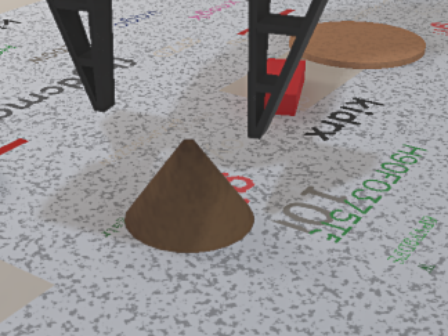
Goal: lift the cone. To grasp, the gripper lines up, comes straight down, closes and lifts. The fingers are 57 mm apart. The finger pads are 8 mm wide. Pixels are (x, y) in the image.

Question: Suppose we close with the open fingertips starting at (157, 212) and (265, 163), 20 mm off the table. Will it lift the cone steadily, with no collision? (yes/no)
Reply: no
